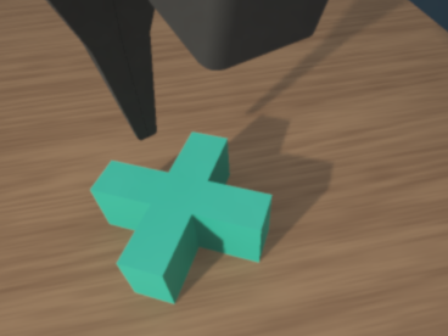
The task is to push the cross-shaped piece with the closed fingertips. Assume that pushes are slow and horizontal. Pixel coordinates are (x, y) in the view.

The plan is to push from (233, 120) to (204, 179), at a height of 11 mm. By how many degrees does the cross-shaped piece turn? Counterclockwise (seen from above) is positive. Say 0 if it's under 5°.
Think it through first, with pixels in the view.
In the view, it goes mostly down.
The center of mass is at (184, 210). Projected to the push's height, it's at (185, 216).
The push's line passes through the center of mass.
Pushing down, through the center of mass, slides it with almost no turn.
Answer: 0
